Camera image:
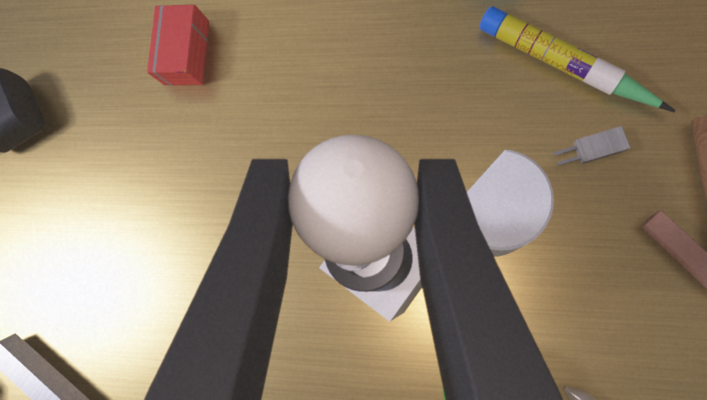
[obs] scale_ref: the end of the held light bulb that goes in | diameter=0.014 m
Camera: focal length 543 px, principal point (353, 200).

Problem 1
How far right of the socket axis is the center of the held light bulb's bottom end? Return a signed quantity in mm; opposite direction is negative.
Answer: -2
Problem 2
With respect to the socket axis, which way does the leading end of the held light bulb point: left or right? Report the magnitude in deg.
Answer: Left, 9°
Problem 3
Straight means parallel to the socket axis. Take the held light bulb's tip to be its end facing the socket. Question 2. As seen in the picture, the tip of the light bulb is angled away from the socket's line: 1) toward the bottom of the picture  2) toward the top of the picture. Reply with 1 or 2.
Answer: 1
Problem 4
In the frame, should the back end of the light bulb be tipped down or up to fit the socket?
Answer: down
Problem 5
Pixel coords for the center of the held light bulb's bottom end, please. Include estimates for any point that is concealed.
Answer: (353, 248)
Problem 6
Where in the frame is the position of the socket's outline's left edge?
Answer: (337, 250)
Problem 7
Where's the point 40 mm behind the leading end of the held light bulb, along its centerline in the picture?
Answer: (353, 183)
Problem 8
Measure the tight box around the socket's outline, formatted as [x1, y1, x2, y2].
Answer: [337, 223, 390, 276]
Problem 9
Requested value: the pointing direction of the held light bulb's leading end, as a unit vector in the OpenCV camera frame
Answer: [0.00, 0.43, 0.90]
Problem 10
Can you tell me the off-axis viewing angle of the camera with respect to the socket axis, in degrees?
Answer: 9°
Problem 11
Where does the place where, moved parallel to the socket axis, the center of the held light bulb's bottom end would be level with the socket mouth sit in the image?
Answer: (355, 249)
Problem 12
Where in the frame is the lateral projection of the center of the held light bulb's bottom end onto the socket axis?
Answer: (361, 249)
